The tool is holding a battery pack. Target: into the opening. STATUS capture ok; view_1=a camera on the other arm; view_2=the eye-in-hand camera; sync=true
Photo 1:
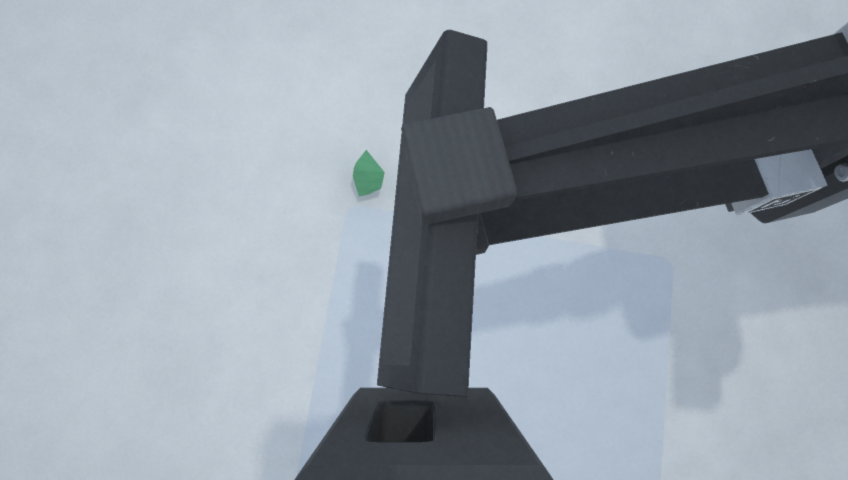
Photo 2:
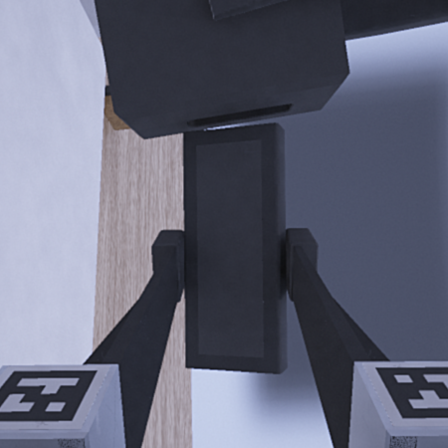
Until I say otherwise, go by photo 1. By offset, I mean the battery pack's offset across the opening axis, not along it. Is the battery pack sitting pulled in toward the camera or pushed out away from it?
Pushed out away from the camera, 3 mm.
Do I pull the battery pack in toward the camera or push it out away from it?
Pull it in toward the camera, 3 mm.
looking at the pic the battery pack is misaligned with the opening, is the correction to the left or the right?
to the left
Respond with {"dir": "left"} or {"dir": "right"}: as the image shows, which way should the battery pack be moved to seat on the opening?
{"dir": "left"}
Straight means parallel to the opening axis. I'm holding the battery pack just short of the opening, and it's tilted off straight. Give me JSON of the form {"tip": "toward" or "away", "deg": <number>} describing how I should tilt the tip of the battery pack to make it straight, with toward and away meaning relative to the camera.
{"tip": "away", "deg": 9}
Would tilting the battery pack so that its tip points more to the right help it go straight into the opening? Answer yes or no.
yes
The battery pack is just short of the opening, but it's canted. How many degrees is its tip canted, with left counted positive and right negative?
+5°
